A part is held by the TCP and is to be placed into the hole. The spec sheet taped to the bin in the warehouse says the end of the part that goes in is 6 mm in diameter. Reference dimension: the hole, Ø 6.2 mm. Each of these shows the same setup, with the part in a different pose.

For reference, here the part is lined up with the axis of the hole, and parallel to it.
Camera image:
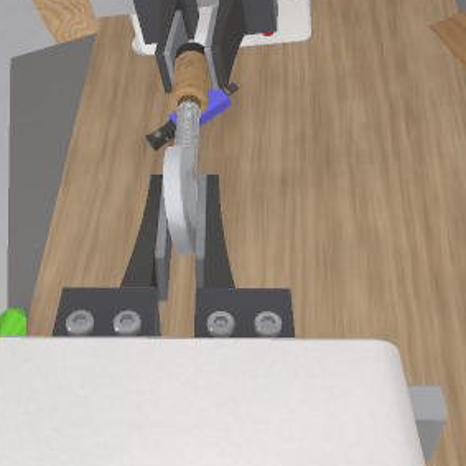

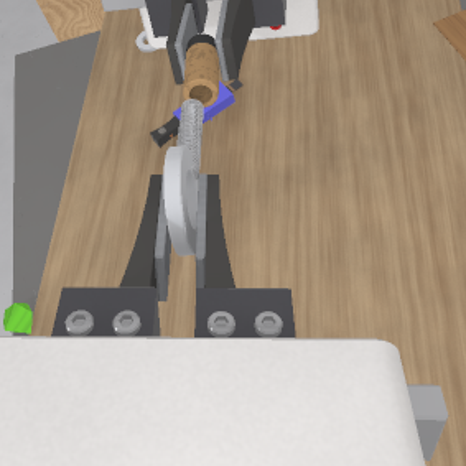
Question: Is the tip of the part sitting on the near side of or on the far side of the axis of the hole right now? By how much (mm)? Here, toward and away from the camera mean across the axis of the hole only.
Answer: near side, 0.1 mm
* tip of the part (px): [192, 107]
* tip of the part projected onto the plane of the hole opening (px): [193, 94]
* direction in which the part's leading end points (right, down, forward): [0.03, -0.63, 0.78]

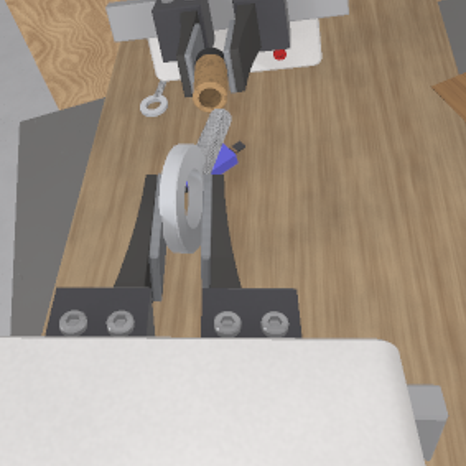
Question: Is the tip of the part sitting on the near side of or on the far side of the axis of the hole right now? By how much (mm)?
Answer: far side, 0.1 mm
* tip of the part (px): [221, 117]
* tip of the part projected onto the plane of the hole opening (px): [221, 98]
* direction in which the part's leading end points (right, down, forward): [0.24, -0.54, 0.81]

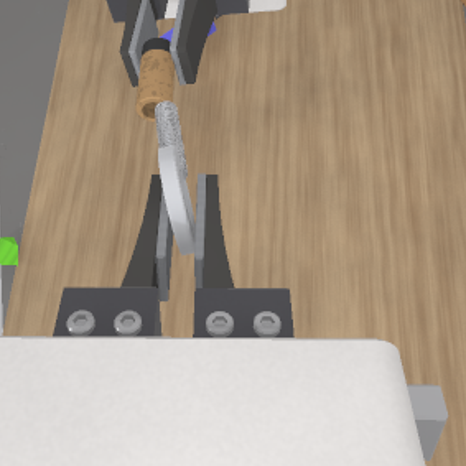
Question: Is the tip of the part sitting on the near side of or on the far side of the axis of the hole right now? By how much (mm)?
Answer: near side, 1.5 mm
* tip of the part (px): [165, 109]
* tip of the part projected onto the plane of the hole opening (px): [165, 107]
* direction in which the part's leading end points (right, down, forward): [-0.14, -0.61, 0.78]

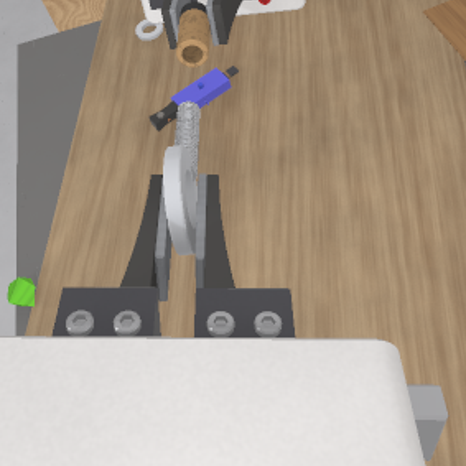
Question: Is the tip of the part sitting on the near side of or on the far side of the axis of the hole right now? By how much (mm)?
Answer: 0.0 mm
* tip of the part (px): [188, 109]
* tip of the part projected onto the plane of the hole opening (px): [192, 54]
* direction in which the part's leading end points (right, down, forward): [0.01, -0.61, 0.79]

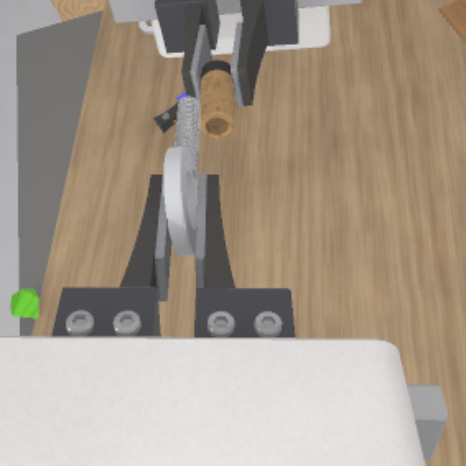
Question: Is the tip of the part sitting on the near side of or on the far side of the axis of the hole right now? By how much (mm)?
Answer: near side, 8.2 mm
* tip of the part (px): [189, 104]
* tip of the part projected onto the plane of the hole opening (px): [189, 101]
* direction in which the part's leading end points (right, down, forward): [0.01, -0.66, 0.76]

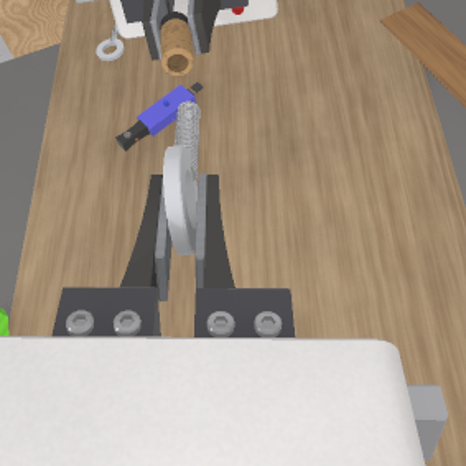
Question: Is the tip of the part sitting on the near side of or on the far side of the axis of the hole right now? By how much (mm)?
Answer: near side, 0.8 mm
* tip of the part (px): [188, 109]
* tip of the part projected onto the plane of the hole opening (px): [184, 60]
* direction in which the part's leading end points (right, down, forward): [0.01, -0.61, 0.79]

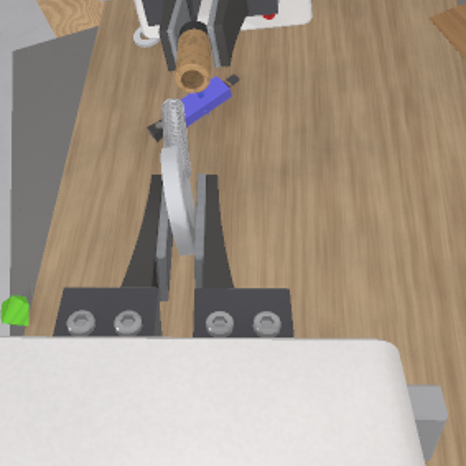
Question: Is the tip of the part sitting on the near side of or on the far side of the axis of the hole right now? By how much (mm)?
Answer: far side, 2.0 mm
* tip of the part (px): [172, 106]
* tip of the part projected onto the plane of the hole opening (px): [174, 84]
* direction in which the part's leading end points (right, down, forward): [-0.10, -0.64, 0.76]
